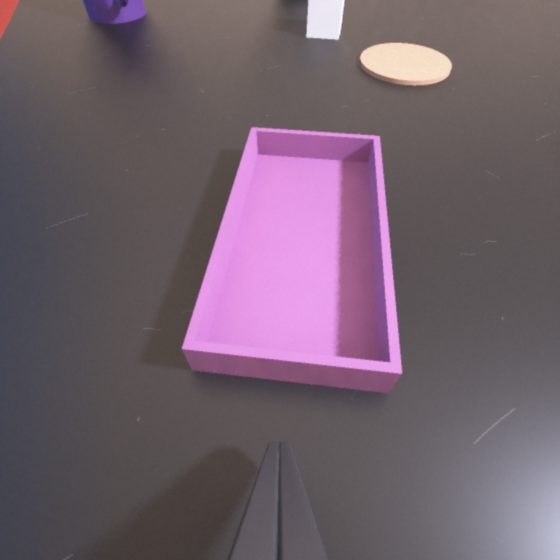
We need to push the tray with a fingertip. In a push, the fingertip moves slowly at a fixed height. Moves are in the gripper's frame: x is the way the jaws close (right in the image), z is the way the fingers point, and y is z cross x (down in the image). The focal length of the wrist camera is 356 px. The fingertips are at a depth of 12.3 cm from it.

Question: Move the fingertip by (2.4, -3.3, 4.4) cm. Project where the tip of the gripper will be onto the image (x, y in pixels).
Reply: (334, 317)

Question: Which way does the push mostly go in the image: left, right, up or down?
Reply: up

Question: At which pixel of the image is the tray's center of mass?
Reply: (303, 235)

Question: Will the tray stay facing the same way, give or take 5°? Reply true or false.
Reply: false
